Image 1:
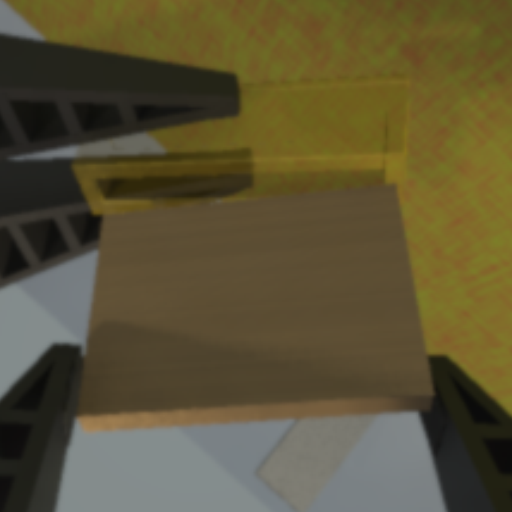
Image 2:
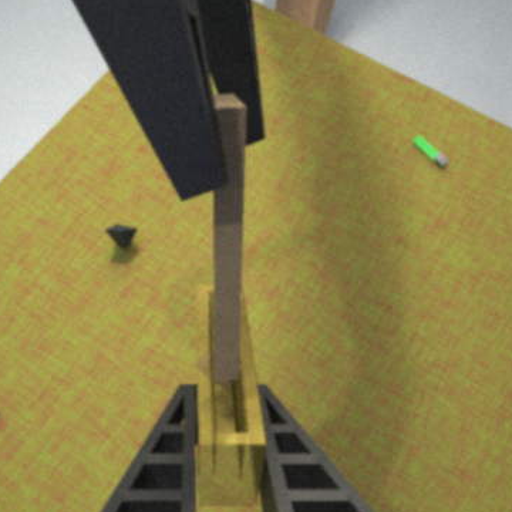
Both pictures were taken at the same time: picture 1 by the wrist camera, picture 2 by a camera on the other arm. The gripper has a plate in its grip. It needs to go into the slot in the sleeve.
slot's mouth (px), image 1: (234,187)
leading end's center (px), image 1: (247,208)
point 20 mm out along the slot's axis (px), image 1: (219,260)
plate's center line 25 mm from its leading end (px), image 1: (248,300)
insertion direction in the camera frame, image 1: [0.17, -0.85, 0.50]
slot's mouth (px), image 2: (225,348)
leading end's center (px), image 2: (224,321)
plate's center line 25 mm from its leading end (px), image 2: (225,225)
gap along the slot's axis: 6.3 mm
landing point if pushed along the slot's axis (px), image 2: (223,340)
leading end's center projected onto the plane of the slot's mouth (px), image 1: (251,186)

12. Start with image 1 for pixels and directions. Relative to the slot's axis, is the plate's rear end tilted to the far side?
no

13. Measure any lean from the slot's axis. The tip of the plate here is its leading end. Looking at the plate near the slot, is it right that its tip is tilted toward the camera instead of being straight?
No

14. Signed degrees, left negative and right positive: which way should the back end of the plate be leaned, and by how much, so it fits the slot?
-8°

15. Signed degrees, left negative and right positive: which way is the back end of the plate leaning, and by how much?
+8°

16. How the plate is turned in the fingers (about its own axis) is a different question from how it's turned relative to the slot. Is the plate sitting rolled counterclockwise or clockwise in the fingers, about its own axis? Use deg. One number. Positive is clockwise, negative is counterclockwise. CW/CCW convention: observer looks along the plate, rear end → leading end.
-10

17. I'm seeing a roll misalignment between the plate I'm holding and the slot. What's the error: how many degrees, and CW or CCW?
2° CW

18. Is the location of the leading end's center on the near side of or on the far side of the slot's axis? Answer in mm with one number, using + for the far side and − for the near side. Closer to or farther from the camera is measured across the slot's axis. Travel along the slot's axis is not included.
-1.4

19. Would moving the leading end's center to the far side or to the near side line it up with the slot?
far side
